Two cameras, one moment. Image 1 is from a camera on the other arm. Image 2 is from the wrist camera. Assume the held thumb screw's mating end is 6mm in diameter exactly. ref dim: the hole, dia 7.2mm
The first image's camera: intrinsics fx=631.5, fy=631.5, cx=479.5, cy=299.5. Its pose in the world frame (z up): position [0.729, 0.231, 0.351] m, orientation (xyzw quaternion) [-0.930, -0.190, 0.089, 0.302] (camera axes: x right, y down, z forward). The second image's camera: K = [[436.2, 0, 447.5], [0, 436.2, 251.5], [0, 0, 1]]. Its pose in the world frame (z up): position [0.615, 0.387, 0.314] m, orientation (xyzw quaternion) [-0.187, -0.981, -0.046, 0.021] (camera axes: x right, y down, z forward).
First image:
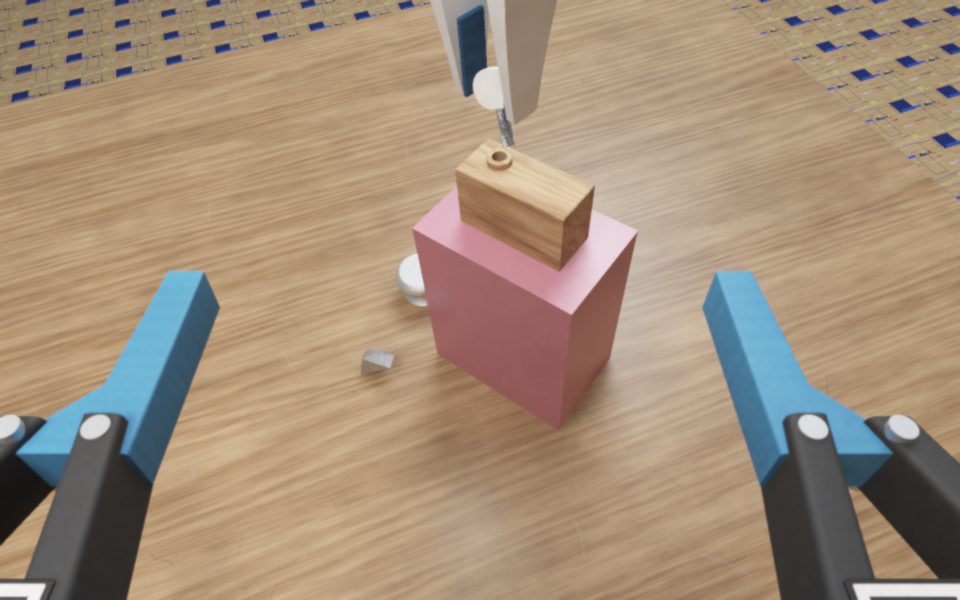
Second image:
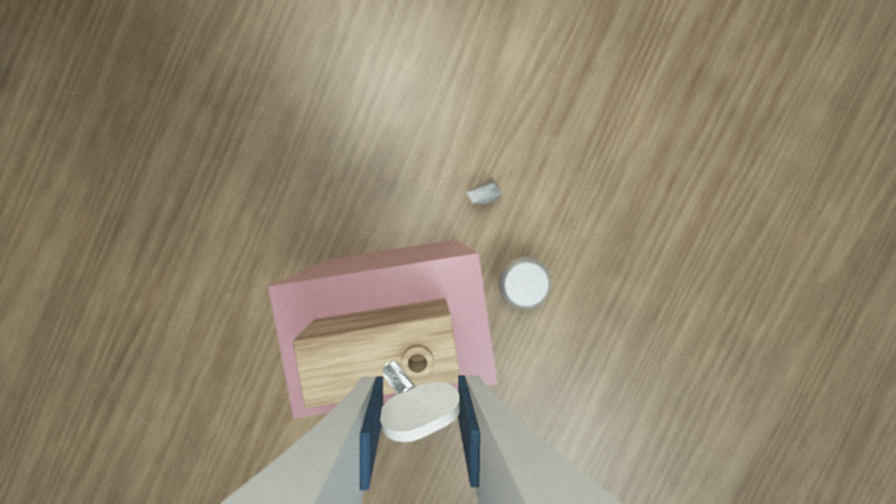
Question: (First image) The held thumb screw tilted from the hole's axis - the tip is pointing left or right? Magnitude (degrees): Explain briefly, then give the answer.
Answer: Tip at x=509, y=146
30 mm back along its center line: x=495, y=75
If it were straight, that would be at x=507, y=86
The difference has a component of 12.1 px left
At about 2.48 px/mm, that's 12.1 / 2.48 = 4.9 mm
Its tail end leans asin(4.9 / 30) = 9° that way, so its tip points right
So: 9° right
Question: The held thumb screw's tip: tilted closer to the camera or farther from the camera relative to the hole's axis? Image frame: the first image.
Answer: Closer
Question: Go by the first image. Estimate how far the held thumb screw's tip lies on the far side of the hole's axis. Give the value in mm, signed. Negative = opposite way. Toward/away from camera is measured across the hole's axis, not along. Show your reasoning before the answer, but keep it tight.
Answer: The first image: tip at x=509, y=146, hole at x=499, y=156
The second image: tip at x=390, y=368, hole at x=417, y=363
Let g be the gap along the axis, d the offset away from the first image's camera, and s the offset to the right in the first image
s ≈ 4.4 mm
In the first image it looks 4.1 mm out along the axis: 0.76 g + 0.65 d - 0.01 s = 4.1
In the second image it looks -8.9 mm across the axis (right is positive): 0.73 d - 0.68 s = -8.9
Solving: g = 12.4 mm, d = -8.1 mm
So: -8.1
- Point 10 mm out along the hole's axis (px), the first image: x=498, y=138
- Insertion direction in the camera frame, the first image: [0.05, 0.59, 0.80]
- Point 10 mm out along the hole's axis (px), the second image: x=417, y=373
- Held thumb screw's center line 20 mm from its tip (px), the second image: x=414, y=401
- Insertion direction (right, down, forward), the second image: [-0.06, -0.08, 0.99]
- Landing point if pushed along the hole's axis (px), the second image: x=393, y=356
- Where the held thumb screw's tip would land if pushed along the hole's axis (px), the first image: x=509, y=168
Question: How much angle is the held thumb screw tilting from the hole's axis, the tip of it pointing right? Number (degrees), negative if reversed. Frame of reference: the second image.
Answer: -25
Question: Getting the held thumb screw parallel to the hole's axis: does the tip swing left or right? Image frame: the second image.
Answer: Right
